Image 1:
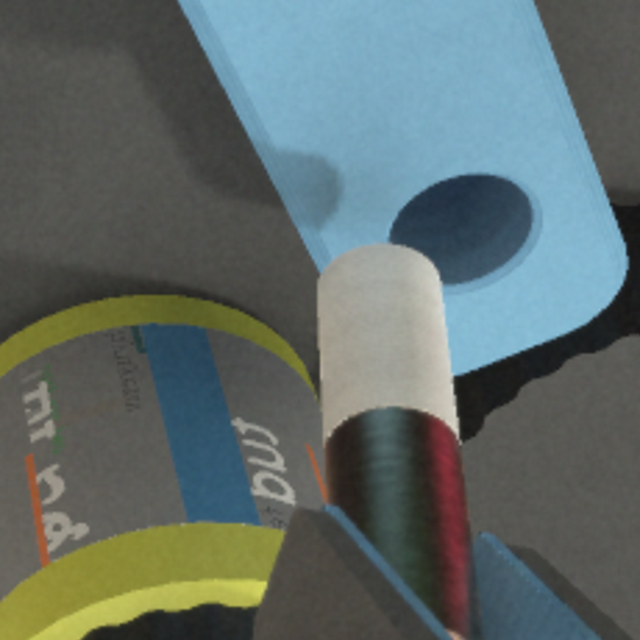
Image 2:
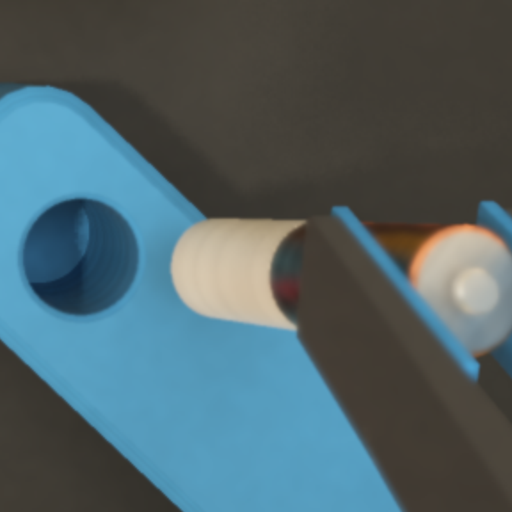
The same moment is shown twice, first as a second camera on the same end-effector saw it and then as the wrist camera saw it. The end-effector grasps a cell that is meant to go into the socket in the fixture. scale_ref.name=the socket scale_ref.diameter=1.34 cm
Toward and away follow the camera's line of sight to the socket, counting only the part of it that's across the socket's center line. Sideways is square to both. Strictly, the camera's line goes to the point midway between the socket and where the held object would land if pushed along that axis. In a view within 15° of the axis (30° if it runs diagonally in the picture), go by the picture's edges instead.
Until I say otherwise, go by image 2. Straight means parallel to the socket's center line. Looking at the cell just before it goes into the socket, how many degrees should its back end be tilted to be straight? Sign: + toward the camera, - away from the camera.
+7°
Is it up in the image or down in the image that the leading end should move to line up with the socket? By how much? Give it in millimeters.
5.7 mm down
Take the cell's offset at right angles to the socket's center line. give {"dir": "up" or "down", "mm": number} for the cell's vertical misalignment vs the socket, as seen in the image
{"dir": "up", "mm": 5.7}
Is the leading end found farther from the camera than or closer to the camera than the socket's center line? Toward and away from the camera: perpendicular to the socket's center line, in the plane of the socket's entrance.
farther
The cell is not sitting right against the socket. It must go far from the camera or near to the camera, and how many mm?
Near to the camera, by 10.5 mm.
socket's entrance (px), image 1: [462, 235]
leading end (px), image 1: [377, 286]
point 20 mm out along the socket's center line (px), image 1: [529, 372]
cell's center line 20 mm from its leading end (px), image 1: [390, 442]
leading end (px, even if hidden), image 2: [215, 267]
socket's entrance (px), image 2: [82, 257]
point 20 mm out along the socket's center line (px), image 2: [124, 282]
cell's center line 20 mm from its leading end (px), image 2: [313, 276]
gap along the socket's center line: 11.4 mm
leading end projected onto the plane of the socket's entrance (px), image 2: [185, 254]
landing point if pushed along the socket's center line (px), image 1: [347, 211]
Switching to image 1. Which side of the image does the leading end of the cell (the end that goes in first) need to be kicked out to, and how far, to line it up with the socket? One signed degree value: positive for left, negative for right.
11°
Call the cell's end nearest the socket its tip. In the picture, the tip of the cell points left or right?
right
